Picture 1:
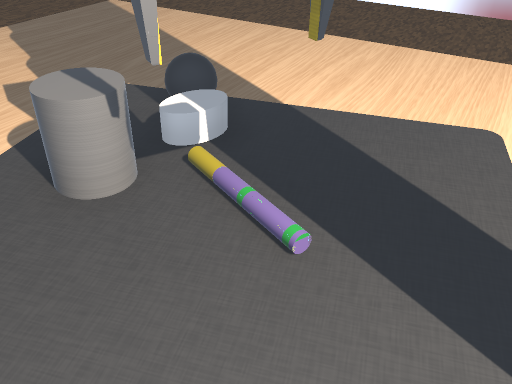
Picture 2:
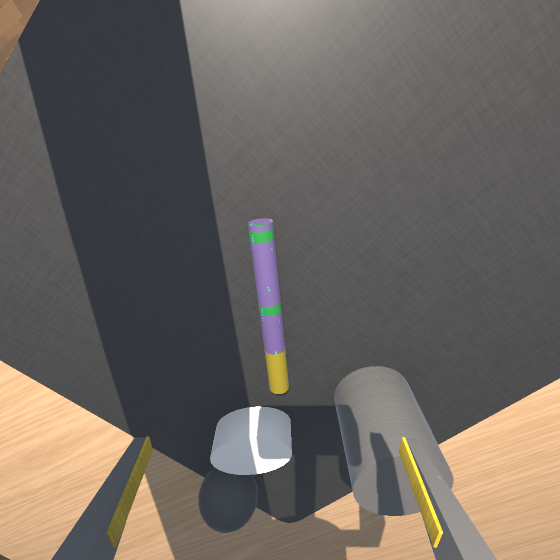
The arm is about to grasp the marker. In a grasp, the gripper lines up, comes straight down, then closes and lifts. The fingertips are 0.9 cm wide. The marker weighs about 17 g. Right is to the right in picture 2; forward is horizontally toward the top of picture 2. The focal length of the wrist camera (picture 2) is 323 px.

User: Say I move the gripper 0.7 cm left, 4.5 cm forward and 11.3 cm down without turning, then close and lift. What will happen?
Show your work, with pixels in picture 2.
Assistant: Open fingertips: [188, 246] and [343, 247]
Their height above the table: 0.4 cm
Way in: clear.
The fingers overlap it by 1.2 cm from their tips.
Width at the pads: 1.6 cm
Once gripped, the pads press on it head-on.
Weight: about 17 g
Center of mass: [271, 315], 5.2 cm horizontally from the middle of where it's gripped
The pads can hold that.
Answer: It's held firmly, and lifts cleanly.

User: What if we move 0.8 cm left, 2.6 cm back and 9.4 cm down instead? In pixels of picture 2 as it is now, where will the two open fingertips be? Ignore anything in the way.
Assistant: [192, 349] and [338, 350]
